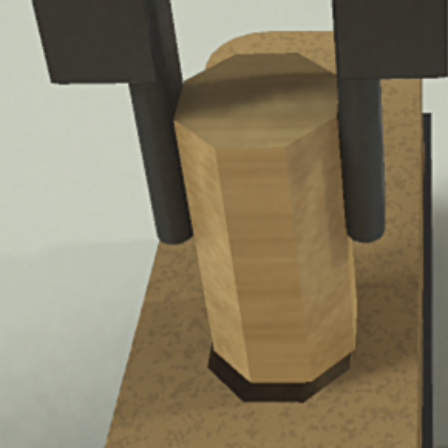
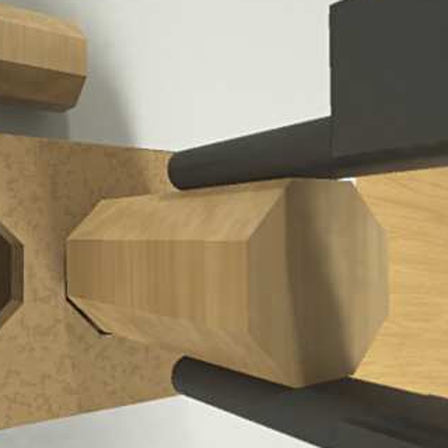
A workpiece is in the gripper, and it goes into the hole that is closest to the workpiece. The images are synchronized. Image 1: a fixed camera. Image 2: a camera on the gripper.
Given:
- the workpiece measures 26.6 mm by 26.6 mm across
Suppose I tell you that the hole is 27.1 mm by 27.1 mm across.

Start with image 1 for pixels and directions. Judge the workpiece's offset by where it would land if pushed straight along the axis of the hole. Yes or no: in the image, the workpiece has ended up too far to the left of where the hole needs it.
No
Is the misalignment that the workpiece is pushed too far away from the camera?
Yes
